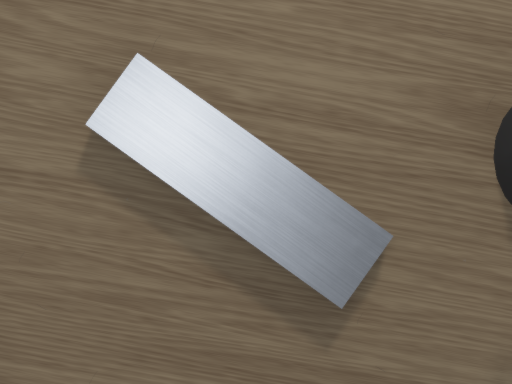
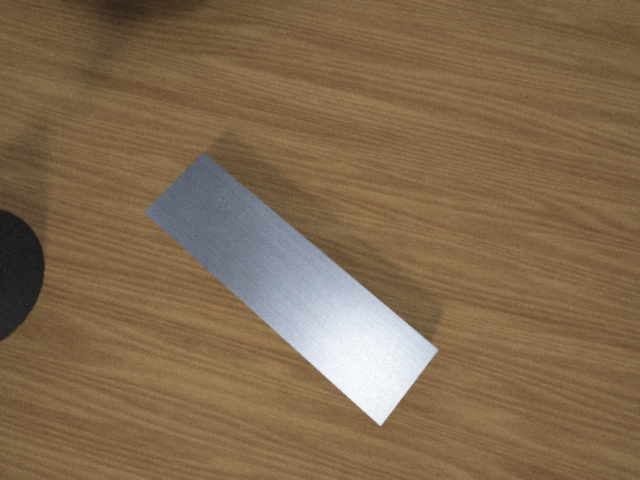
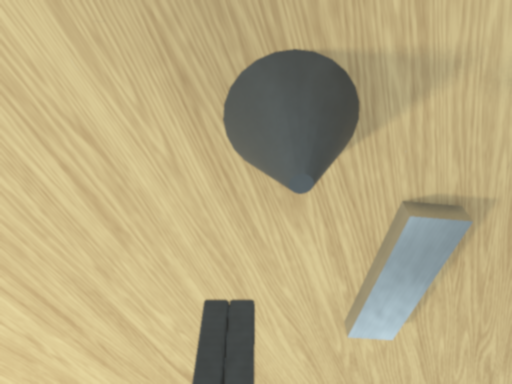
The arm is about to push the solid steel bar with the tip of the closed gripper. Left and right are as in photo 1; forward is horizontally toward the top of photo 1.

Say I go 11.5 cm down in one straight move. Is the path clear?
No
